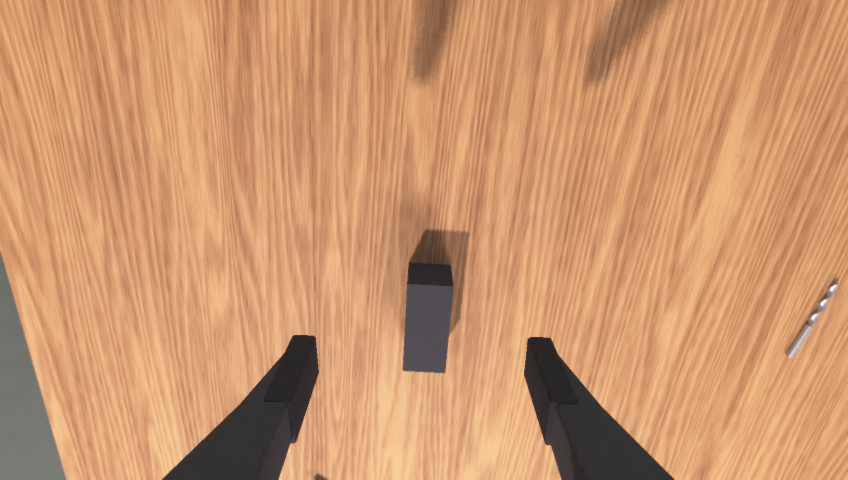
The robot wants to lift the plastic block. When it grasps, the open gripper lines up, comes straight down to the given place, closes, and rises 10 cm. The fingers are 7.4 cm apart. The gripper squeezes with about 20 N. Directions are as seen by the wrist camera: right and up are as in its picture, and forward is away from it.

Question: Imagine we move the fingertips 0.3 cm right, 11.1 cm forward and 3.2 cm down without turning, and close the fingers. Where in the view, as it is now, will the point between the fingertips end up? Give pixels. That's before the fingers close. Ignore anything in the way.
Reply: [427, 363]

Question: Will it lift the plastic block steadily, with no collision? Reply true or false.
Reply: true

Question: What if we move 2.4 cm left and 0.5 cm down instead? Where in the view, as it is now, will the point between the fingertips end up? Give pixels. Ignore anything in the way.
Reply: [353, 371]

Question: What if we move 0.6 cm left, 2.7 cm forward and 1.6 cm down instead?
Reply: [406, 377]

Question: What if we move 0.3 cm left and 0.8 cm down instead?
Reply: [414, 377]

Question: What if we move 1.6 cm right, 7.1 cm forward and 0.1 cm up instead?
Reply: [454, 319]
